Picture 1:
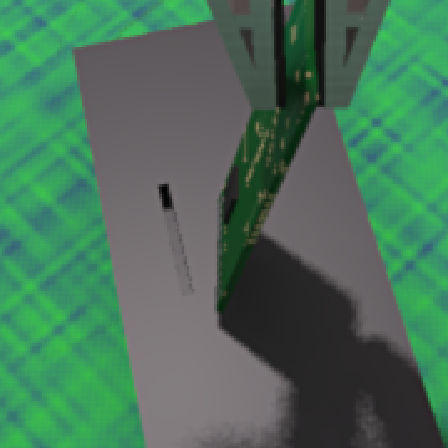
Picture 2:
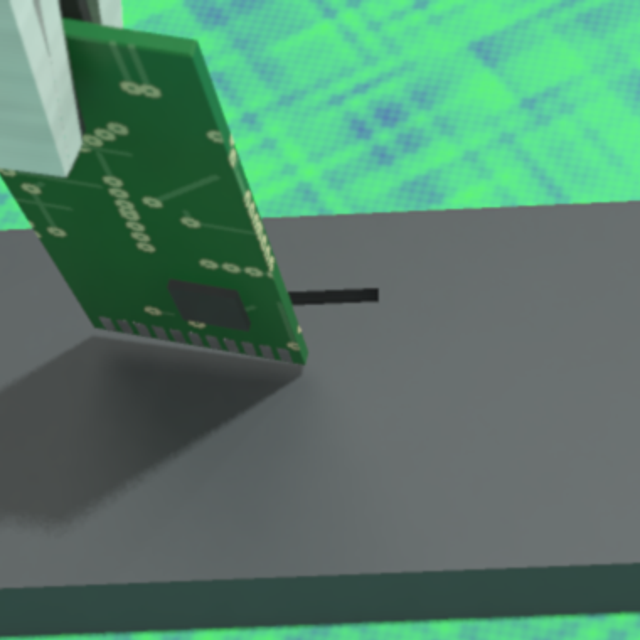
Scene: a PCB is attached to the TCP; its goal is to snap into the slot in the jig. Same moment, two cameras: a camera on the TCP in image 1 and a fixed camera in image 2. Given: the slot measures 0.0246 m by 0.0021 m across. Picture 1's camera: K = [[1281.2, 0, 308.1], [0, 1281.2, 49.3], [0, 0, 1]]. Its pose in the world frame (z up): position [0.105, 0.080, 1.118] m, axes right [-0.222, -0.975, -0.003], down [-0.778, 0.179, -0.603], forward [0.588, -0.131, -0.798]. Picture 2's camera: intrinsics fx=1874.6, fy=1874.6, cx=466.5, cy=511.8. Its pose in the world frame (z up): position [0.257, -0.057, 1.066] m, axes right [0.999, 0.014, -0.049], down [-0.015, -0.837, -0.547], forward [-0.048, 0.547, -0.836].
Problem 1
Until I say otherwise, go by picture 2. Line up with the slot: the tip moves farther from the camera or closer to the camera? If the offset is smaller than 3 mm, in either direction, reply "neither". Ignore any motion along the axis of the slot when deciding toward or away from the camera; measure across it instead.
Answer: farther
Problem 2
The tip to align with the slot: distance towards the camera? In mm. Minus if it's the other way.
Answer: -6
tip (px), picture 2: (201, 340)
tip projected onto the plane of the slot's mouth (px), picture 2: (205, 354)
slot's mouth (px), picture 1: (175, 238)
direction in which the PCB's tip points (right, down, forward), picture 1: [-0.26, 0.63, 0.74]
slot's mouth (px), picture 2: (270, 299)
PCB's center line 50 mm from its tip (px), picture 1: (288, 93)
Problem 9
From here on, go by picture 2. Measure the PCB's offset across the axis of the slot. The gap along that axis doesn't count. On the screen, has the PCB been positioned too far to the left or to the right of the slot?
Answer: It has been positioned too far to the left.
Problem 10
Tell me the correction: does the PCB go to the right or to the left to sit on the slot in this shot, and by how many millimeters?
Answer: To the right, 9 millimeters
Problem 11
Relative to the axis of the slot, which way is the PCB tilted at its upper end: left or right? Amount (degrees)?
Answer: left, 4°
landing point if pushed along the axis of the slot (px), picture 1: (221, 261)
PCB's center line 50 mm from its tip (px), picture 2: (88, 111)
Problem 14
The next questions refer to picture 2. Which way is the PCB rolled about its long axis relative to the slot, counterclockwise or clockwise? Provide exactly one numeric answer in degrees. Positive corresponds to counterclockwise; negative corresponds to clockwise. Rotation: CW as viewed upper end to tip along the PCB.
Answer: -14
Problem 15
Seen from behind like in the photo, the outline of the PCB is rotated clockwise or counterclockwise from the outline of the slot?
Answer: clockwise
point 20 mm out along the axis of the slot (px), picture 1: (165, 183)
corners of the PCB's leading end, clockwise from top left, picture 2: (98, 315), (309, 352), (305, 366), (94, 328)
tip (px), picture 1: (220, 254)
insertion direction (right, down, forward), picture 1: [0.00, 0.60, 0.80]
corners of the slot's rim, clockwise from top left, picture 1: (157, 185), (168, 182), (193, 294), (182, 296)
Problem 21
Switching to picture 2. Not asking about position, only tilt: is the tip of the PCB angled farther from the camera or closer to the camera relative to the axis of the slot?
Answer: farther
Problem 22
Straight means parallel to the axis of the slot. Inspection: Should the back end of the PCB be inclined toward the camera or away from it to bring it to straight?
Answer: The back end should be inclined 15° away from the camera.
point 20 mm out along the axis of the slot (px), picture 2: (244, 176)
